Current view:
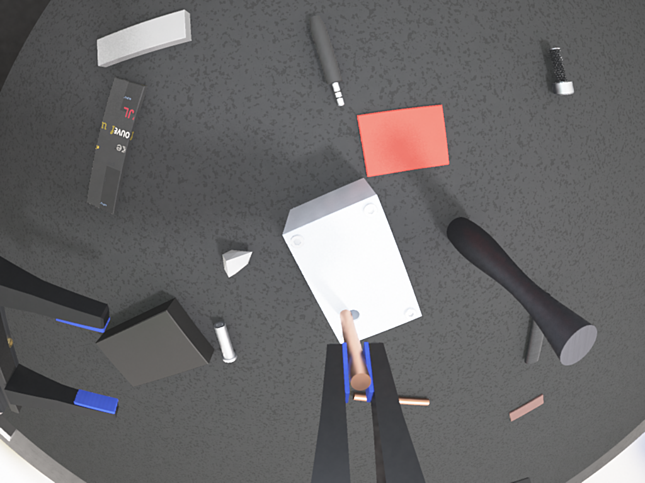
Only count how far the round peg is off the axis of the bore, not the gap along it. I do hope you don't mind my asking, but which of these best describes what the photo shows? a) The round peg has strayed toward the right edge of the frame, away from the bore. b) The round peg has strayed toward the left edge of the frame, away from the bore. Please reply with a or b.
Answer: b
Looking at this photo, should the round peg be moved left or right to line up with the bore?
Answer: It should be moved right.
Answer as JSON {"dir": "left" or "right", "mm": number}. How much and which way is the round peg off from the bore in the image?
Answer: {"dir": "left", "mm": 4.1}
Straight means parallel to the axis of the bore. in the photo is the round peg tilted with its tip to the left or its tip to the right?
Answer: left
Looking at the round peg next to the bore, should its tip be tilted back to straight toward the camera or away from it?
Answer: Its tip should be tilted back toward the camera.
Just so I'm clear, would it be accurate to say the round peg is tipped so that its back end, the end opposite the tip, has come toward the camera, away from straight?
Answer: Yes
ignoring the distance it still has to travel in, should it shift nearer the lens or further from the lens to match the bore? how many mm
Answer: further from the lens, 2.8 mm
